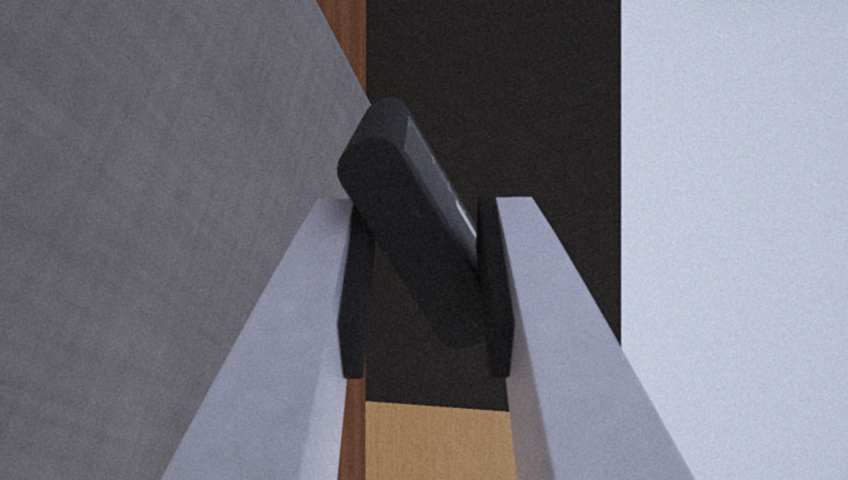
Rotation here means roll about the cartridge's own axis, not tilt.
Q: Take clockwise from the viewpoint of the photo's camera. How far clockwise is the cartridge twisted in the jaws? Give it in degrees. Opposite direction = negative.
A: -30
